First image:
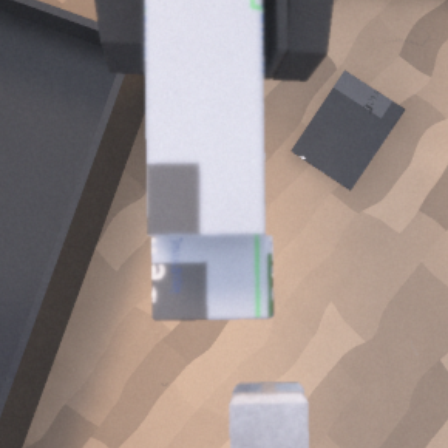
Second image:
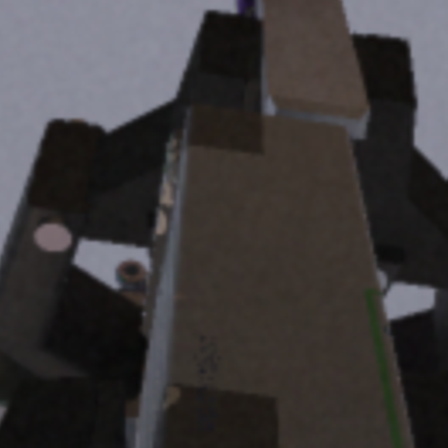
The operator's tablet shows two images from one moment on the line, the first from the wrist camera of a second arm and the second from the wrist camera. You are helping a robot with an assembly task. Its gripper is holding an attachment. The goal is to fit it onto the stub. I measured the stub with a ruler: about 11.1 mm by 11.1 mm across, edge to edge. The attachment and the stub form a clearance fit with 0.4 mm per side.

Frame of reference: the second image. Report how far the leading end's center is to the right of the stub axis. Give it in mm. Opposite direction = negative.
-7.6
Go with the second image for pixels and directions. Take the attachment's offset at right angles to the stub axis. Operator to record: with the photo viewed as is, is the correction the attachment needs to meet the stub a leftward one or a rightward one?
Rightward
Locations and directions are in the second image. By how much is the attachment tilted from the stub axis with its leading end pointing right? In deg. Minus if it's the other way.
0
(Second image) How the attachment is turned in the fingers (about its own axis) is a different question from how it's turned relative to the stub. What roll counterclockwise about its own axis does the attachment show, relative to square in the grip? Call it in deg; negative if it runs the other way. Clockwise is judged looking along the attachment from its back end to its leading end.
-10
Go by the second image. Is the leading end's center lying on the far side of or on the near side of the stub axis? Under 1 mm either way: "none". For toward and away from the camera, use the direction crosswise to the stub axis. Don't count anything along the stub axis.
none
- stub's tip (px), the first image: (268, 387)
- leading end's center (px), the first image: (217, 314)
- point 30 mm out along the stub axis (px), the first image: (265, 189)
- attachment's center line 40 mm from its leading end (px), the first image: (214, 45)
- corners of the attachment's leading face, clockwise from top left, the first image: (150, 321), (170, 311), (273, 309), (274, 318)
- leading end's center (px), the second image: (241, 213)
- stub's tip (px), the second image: (310, 153)
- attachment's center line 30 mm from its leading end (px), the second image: (243, 397)
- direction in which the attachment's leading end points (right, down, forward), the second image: [-0.02, -0.23, 0.97]
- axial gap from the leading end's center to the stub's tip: 11.3 mm
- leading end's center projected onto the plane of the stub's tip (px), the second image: (240, 163)
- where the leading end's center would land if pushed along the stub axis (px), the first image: (218, 392)
